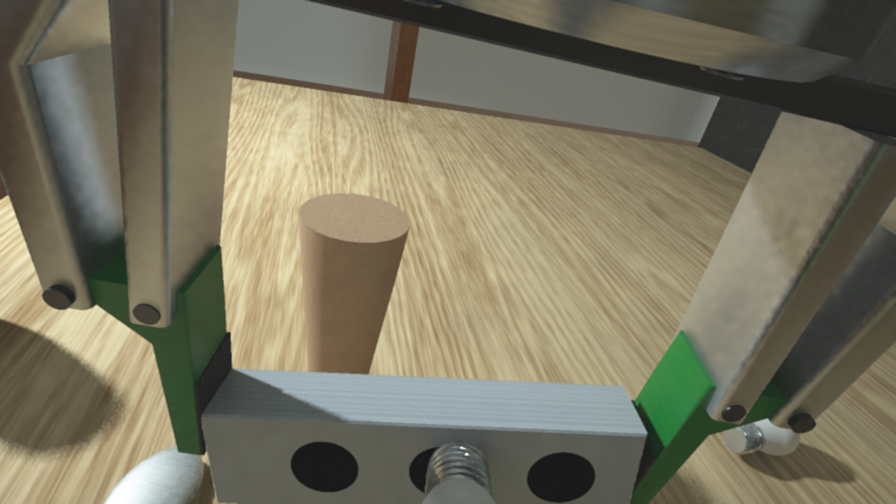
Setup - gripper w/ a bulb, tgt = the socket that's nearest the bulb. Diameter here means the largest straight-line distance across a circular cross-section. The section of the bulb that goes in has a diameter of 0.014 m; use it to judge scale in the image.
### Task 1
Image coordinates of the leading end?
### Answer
[458, 468]
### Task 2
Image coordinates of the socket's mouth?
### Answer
[442, 472]
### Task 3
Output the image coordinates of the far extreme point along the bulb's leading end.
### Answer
[457, 496]
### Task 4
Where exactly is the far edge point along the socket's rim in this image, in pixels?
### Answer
[442, 497]
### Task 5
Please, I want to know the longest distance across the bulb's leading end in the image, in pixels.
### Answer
60 px
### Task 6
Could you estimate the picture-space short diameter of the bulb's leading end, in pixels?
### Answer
55 px
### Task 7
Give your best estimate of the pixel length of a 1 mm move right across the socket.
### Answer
4.4
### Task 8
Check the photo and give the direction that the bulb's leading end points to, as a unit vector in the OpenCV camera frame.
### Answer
[0.02, -0.15, 0.99]
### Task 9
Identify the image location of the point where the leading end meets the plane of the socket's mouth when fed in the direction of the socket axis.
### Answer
[458, 462]
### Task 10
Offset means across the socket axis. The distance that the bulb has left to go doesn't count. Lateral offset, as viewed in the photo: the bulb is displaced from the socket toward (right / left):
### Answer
Right
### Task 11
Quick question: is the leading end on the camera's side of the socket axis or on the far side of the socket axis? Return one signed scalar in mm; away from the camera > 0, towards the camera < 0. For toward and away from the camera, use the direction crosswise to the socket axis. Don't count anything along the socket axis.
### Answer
-3.1
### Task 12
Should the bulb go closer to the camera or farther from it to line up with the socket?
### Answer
Farther
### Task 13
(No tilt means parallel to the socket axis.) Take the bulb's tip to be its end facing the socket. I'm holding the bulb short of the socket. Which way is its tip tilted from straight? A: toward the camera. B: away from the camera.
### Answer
B
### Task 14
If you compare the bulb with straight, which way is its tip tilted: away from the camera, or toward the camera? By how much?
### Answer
Away from the camera, 14 degrees
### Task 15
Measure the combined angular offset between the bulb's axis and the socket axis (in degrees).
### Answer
14°
